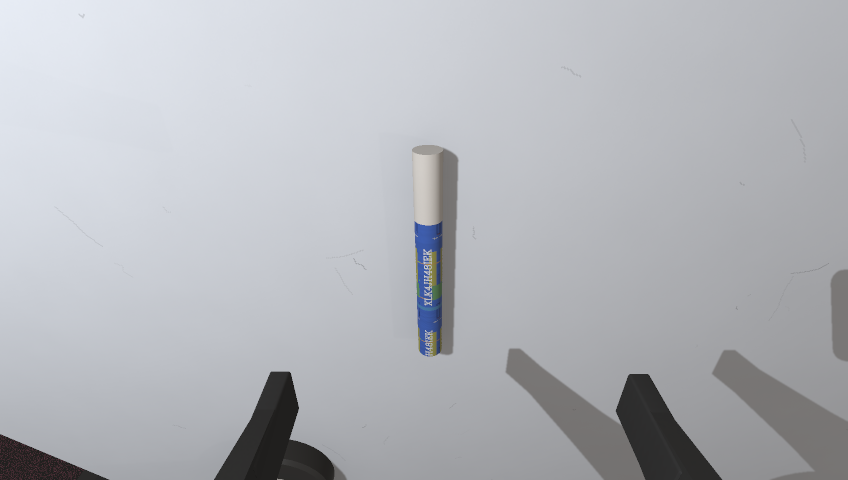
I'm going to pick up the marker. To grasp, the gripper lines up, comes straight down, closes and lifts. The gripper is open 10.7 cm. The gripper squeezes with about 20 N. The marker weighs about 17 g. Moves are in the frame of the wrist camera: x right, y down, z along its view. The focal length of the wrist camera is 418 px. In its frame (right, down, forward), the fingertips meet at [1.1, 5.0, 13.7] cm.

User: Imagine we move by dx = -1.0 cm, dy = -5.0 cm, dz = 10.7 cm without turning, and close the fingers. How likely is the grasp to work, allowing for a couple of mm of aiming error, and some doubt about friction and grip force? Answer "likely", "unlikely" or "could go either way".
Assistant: likely
